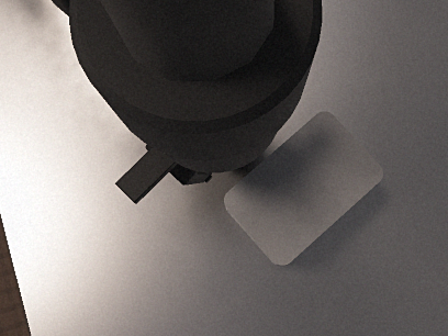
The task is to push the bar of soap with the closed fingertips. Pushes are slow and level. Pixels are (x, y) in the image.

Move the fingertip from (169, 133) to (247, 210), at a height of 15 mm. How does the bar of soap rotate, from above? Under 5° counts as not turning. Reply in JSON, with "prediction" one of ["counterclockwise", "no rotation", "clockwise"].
{"prediction": "counterclockwise"}
